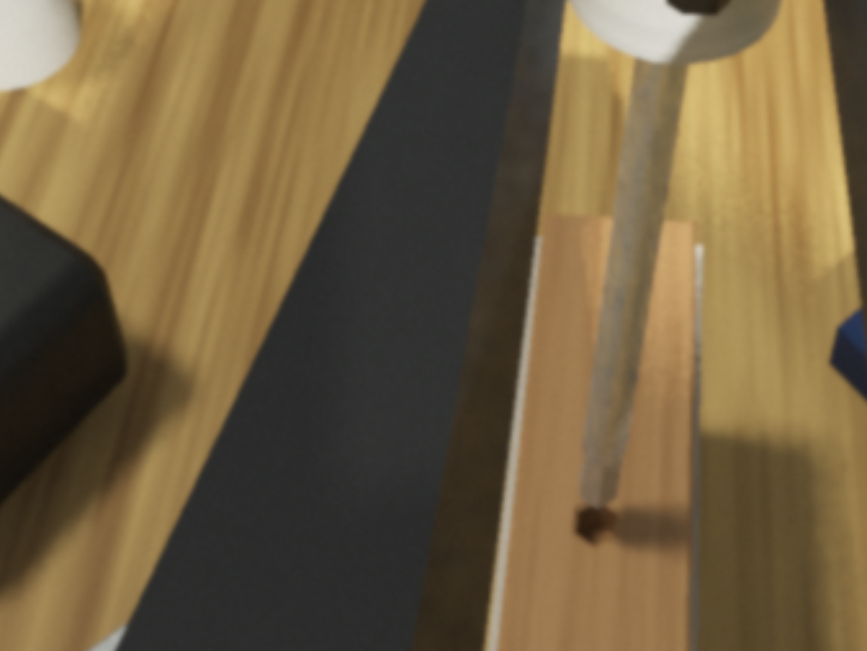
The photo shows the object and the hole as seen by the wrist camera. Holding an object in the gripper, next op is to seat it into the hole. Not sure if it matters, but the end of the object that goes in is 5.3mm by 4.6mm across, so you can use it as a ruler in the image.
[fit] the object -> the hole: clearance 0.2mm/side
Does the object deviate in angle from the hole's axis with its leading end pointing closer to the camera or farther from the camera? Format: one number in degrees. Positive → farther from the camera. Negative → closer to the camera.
-2
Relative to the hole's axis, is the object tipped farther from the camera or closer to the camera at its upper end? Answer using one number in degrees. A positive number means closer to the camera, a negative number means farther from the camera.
-2
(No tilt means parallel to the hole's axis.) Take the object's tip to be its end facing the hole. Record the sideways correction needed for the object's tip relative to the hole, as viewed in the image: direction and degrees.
Right, 2°
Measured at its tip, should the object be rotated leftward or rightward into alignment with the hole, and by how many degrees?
Rightward, 2°
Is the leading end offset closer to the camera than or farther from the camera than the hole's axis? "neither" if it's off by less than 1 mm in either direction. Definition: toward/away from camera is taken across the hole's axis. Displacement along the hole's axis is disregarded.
neither
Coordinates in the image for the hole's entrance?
(596,521)
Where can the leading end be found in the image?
(598,489)
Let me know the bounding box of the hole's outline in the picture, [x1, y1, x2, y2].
[576, 500, 616, 543]
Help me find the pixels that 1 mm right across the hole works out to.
7.9
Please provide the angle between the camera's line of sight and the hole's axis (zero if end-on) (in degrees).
26°
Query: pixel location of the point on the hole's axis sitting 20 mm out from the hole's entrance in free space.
(602,440)
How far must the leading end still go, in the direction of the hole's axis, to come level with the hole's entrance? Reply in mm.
8 mm
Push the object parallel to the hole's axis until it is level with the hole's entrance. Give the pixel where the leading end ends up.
(595,521)
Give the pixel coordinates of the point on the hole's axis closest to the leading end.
(599,489)
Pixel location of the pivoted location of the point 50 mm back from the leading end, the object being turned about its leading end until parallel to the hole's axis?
(616,250)
